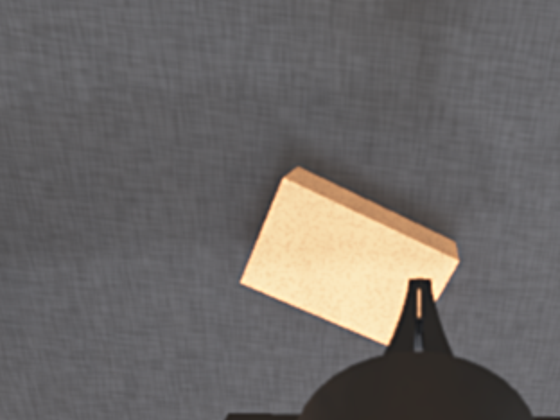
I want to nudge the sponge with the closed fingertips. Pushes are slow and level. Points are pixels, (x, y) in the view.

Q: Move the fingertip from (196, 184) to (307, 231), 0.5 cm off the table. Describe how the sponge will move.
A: It slides along with almost no turn.
